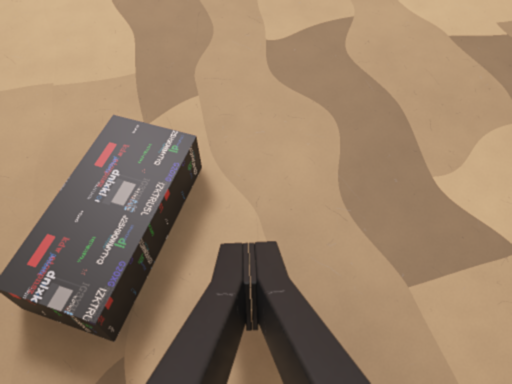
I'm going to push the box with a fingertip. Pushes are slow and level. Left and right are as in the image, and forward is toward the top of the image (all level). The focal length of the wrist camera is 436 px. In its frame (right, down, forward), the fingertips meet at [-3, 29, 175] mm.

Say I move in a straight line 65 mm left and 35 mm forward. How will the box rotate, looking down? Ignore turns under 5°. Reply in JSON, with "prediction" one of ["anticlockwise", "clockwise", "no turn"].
{"prediction": "anticlockwise"}

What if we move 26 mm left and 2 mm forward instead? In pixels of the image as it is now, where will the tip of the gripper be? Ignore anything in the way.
[185, 259]

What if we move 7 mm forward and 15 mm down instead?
[250, 262]
